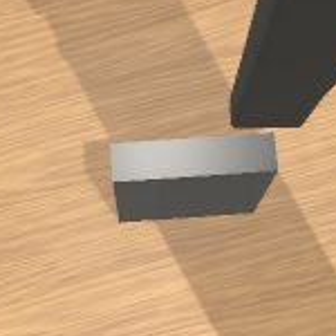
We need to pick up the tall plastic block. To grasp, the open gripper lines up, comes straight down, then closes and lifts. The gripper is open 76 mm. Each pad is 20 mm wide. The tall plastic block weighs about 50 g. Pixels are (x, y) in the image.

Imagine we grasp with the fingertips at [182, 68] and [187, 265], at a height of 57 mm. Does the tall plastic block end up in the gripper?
Yes.
